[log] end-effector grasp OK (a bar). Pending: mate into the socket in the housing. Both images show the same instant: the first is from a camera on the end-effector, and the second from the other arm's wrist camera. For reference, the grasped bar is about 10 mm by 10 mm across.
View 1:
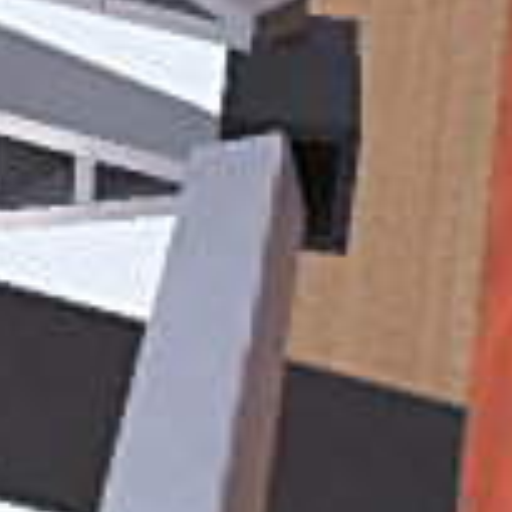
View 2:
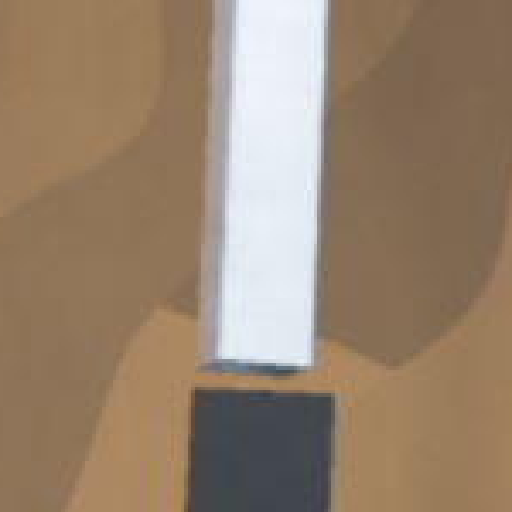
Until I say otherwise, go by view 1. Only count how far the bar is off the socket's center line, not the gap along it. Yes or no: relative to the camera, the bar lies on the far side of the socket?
No
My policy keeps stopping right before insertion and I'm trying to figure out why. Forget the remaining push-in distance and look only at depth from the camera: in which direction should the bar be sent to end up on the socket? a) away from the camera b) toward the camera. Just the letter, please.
a
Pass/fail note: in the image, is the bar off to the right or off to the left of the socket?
Off to the left
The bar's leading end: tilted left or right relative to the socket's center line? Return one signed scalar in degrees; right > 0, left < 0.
3
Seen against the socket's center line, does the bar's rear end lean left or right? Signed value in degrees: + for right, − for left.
-3
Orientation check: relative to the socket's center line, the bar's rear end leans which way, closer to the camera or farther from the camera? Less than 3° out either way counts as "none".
none
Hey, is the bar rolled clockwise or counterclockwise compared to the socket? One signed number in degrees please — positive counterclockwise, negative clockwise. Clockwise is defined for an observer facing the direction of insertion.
18
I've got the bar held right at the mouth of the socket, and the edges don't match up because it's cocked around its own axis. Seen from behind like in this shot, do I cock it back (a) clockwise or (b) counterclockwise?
a
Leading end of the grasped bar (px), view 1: (248, 184)
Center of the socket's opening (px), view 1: (284, 187)
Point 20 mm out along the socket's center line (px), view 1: (280, 273)
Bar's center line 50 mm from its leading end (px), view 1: (200, 429)
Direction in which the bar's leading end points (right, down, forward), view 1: [0.09, -0.51, 0.85]
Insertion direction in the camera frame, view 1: [0.04, -0.52, 0.85]
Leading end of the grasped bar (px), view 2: (253, 368)
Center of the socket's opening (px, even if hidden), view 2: (263, 401)
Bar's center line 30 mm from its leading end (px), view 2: (265, 88)
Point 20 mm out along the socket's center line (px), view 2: (272, 220)
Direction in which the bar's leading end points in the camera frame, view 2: [-0.04, 1.00, -0.06]
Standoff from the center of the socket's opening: 2.8 mm
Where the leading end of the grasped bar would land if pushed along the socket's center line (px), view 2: (252, 395)
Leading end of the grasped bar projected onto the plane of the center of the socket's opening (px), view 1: (249, 173)
